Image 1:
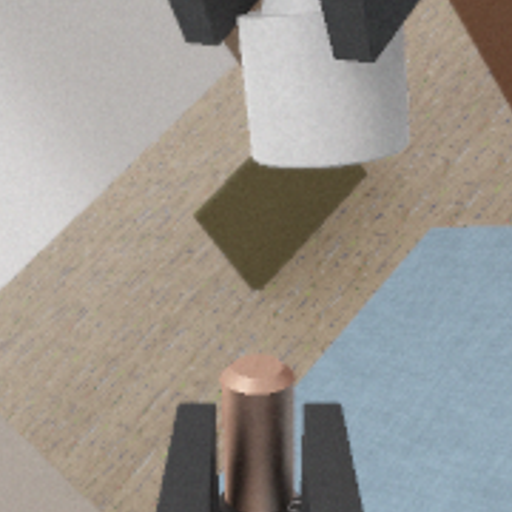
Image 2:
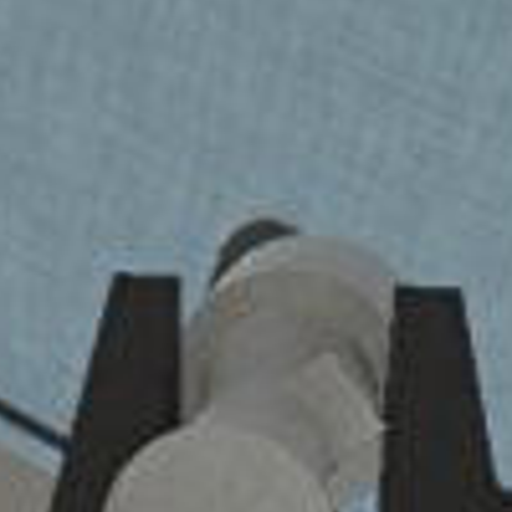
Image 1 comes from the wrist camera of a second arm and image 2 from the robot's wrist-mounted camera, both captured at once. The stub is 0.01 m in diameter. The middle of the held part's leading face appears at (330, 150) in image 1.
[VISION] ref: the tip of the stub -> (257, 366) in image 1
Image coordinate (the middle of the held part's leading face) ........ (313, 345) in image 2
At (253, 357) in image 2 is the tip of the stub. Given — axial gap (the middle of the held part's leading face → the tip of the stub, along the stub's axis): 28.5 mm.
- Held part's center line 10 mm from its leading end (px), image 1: (324, 68)
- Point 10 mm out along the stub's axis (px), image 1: (257, 298)
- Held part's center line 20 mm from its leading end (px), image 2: (284, 404)
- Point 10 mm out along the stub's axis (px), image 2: (251, 382)
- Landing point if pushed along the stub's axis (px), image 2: (311, 281)
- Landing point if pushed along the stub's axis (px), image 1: (325, 353)
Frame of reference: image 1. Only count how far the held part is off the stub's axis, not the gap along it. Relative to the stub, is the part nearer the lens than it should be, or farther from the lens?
Farther
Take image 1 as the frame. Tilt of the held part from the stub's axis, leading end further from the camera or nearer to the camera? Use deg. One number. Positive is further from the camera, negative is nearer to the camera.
-4
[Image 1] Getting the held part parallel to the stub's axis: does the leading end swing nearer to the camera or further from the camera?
Further
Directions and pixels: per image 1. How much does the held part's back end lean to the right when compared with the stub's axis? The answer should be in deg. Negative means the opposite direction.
-6
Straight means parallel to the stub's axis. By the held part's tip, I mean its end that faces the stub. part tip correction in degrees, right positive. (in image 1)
-6
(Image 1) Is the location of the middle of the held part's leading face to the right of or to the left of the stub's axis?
Right
